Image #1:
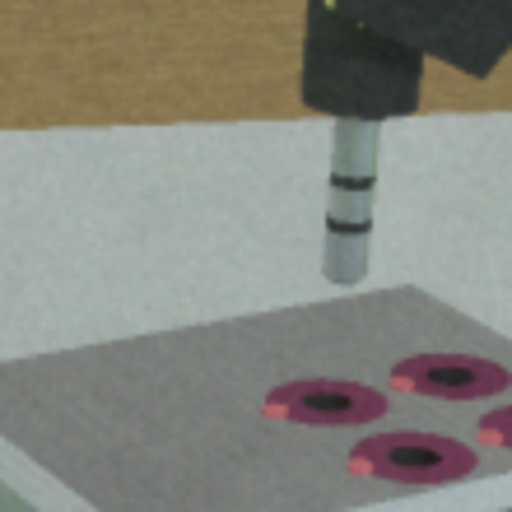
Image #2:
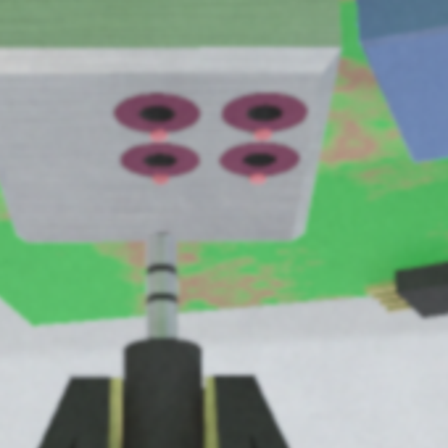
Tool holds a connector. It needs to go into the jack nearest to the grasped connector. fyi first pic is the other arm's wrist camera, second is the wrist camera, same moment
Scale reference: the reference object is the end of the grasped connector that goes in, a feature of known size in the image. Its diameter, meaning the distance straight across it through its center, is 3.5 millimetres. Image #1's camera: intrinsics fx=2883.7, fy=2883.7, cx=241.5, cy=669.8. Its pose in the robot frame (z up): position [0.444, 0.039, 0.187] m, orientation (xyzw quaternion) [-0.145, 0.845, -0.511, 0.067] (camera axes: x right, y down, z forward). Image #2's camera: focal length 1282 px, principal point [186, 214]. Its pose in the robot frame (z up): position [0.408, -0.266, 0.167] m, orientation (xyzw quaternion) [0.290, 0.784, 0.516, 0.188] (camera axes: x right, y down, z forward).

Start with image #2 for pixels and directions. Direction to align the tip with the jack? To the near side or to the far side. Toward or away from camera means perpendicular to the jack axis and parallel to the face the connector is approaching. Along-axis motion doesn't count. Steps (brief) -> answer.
Image #2: tip at [161, 235], jack at [160, 160]
Image #1: tip at [343, 280], jack at [327, 402]
Let g be the gap along the axis, d the offset away from image #2's camera, and s the offset to the right in image #2
s ≈ 0.2 mm
In image #2 it looks 8.7 mm out along the axis: 0.9 g + 0.43 d = 8.7
In image #1 it looks 0.8 mm across the axis (right is positive): -0.84 d + 0.54 s = 0.8
Solving: g = 10.1 mm, d = -0.8 mm
Answer: far side
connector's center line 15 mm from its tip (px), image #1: [360, 88]
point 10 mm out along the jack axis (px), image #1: [333, 281]
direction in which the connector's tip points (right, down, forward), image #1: [-0.07, 0.88, 0.46]
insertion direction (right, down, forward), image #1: [-0.04, 0.88, 0.47]
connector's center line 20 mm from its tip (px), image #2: [162, 402]
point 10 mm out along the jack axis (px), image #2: [159, 237]
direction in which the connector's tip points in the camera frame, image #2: [-0.02, -0.91, 0.42]
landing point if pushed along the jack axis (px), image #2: [161, 157]
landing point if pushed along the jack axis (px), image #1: [337, 401]

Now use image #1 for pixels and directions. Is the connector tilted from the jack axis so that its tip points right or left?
left
